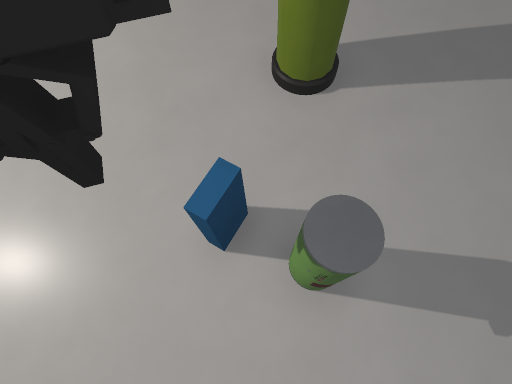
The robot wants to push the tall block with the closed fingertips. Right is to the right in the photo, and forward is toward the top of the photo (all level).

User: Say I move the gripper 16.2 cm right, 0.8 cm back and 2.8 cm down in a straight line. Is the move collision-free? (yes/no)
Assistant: yes
